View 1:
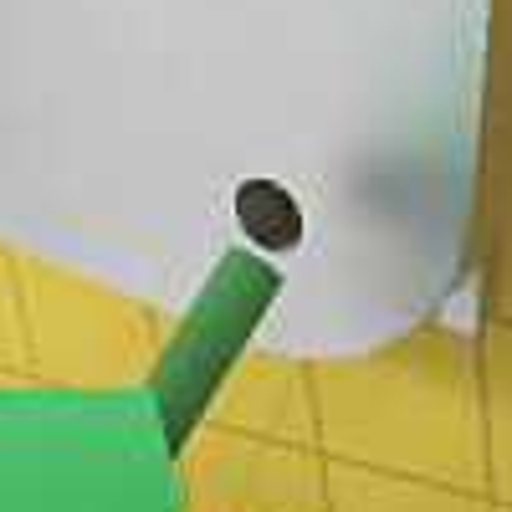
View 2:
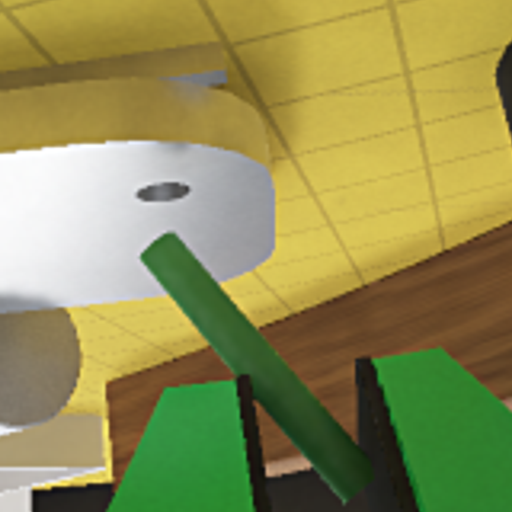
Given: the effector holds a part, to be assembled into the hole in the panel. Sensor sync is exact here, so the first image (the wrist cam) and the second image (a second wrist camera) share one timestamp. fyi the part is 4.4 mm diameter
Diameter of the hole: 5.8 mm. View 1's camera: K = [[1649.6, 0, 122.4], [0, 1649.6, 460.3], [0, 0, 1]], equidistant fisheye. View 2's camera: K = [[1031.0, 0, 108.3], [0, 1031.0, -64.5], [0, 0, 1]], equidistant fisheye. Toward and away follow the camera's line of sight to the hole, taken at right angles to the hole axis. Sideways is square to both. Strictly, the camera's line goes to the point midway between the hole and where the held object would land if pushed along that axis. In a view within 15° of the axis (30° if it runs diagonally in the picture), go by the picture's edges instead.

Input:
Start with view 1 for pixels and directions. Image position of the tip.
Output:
x=255, y=266

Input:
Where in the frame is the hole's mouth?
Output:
x=268, y=216

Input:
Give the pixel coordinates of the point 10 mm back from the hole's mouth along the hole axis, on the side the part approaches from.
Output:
x=180, y=278

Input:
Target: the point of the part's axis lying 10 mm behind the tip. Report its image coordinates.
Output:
x=175, y=393

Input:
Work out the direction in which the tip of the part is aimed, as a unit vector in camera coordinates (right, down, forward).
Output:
[0.52, -0.84, 0.17]

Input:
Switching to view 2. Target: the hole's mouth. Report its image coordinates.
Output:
x=163, y=192

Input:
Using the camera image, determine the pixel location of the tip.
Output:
x=157, y=246

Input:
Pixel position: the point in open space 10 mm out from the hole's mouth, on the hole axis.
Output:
x=173, y=284

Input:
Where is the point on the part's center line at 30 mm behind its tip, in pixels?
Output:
x=356, y=480

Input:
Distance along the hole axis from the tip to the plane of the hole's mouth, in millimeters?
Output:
6.9 mm

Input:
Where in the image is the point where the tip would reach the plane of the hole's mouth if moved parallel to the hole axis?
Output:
x=150, y=181

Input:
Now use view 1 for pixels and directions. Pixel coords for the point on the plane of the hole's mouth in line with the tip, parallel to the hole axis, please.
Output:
x=314, y=222

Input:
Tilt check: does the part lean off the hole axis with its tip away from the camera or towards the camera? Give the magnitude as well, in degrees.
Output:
towards, 24.4 deg

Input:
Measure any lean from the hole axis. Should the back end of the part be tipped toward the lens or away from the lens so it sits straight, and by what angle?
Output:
Toward the lens, 24.4°

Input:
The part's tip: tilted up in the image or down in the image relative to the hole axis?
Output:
up

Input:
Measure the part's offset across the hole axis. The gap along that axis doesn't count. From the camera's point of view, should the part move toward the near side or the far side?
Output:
Toward the far side.

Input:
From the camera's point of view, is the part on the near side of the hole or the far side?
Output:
The near side.

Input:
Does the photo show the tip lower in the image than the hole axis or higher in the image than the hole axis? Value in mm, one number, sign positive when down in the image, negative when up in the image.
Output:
2.2

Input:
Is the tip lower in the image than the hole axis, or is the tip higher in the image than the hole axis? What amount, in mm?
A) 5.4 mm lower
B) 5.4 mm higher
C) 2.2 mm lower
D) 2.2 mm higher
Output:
C

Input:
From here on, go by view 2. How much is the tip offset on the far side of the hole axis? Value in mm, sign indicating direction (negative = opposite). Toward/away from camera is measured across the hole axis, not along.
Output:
-3.7

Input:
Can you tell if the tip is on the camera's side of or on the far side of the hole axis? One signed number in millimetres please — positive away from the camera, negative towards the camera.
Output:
-3.7

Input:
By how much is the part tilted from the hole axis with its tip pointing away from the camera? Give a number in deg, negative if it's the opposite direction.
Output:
2.5
